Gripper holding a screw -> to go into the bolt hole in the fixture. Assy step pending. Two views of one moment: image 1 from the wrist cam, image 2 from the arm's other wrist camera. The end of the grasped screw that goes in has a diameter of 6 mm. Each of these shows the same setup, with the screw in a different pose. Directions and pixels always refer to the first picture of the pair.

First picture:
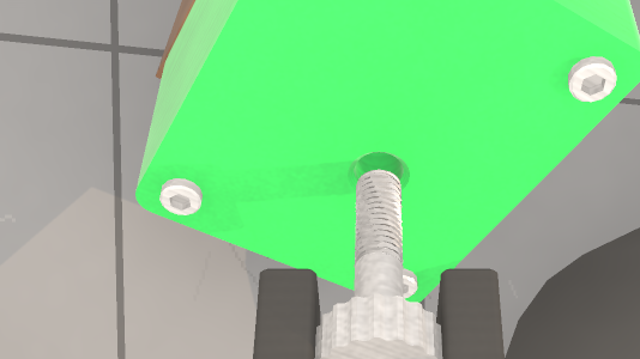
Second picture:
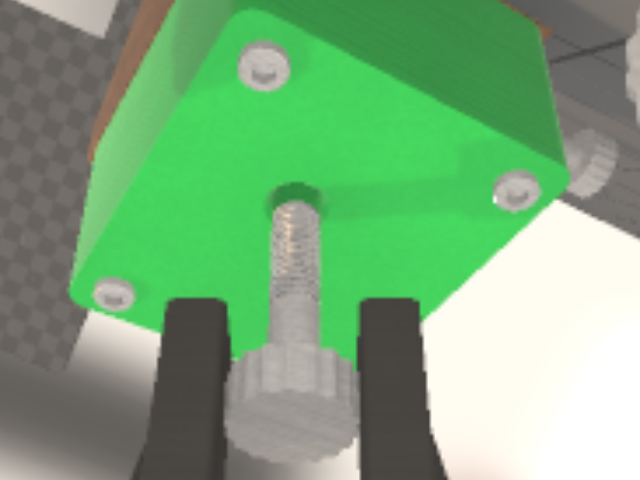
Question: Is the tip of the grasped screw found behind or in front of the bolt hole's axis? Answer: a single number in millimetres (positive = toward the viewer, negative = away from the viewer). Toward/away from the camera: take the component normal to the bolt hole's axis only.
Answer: 0.0
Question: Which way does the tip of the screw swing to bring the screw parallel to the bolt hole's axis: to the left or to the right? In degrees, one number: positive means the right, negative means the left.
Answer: 0
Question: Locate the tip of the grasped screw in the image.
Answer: (378, 185)
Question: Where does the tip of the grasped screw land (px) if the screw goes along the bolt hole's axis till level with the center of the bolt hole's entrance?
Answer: (378, 175)

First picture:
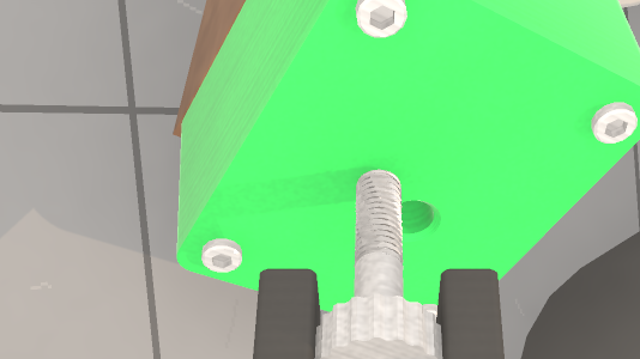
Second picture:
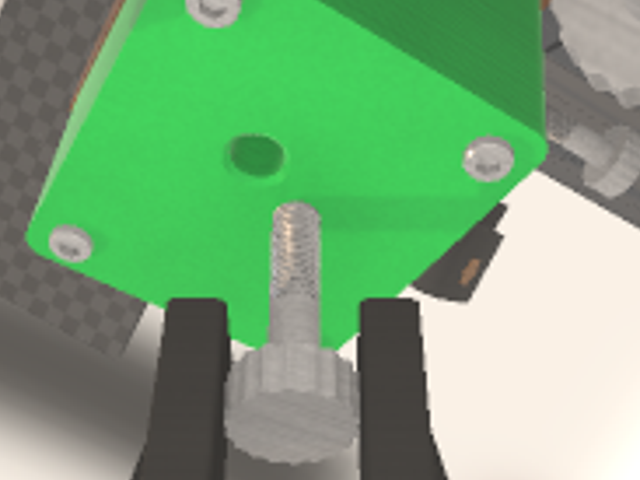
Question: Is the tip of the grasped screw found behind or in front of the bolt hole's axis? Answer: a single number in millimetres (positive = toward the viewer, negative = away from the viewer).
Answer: 8.5
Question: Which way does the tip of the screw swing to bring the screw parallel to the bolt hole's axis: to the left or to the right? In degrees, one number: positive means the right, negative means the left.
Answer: -6
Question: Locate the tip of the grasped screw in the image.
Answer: (378, 185)
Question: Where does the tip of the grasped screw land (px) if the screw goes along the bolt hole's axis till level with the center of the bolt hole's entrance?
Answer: (378, 181)

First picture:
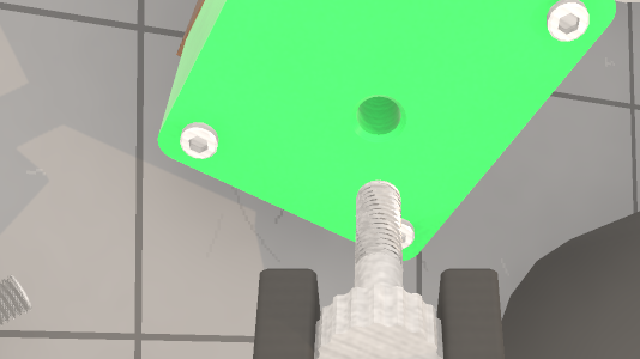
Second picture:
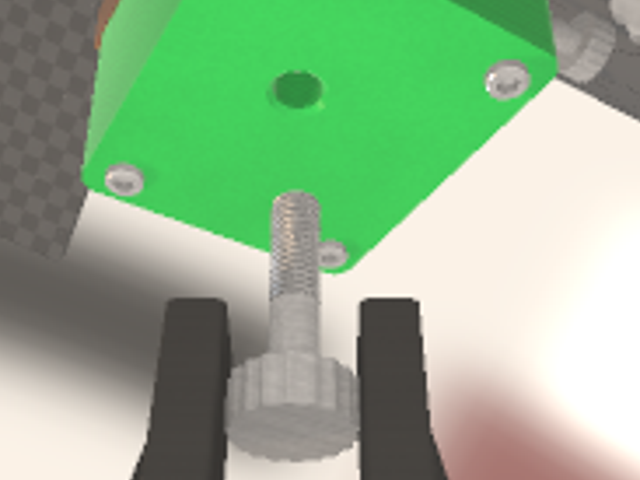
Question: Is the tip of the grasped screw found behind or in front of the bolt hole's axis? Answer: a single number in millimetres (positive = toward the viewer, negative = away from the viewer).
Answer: -0.1
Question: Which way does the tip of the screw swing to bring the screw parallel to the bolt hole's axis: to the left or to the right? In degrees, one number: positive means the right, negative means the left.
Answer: 0
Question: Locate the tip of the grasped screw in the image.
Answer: (378, 197)
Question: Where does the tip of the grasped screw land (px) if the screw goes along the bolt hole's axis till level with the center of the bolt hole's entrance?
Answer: (378, 120)
